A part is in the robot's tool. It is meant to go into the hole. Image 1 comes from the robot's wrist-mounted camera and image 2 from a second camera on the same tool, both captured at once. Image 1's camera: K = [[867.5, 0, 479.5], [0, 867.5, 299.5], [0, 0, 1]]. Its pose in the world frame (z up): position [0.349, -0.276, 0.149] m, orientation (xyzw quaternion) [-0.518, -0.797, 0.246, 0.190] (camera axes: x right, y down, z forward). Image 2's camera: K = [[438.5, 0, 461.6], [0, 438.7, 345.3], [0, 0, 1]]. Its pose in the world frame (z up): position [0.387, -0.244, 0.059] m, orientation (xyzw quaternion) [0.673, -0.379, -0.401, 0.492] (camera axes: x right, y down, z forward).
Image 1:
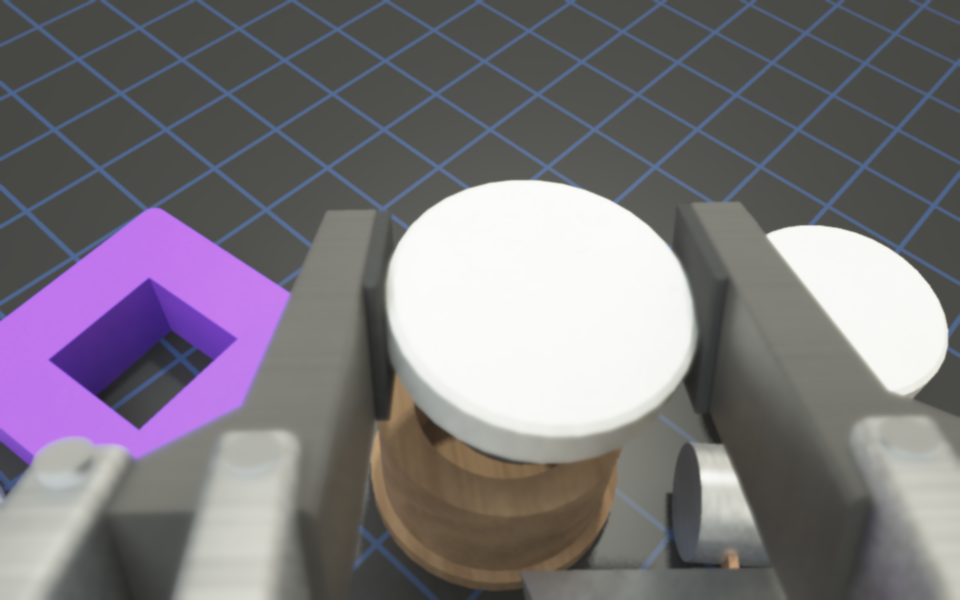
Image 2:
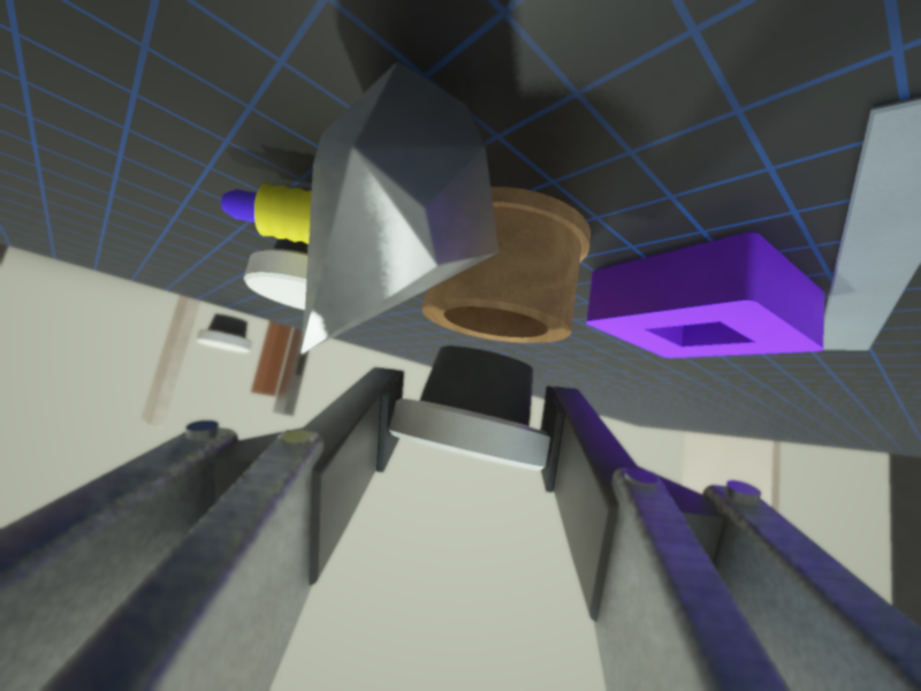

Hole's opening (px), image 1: (503, 394)
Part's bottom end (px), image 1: (517, 387)
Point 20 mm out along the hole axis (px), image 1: (513, 324)
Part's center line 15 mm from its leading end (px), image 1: (533, 329)
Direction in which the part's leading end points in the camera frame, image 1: [-0.11, 0.59, 0.80]
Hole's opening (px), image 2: (495, 323)
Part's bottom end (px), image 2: (486, 359)
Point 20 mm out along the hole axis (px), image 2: (483, 395)
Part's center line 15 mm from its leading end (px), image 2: (473, 416)
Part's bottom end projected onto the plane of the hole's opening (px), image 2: (492, 318)
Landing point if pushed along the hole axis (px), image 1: (511, 423)

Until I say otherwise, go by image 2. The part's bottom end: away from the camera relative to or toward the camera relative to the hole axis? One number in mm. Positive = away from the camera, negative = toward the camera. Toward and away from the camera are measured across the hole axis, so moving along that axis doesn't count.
-5.2

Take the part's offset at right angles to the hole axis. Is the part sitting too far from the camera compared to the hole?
No

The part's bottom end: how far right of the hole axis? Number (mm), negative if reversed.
-1.0

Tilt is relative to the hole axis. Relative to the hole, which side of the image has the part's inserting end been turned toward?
Right

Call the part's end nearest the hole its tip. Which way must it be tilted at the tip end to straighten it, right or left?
left

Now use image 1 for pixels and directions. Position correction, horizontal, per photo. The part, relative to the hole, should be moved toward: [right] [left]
Left

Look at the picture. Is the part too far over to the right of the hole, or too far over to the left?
right
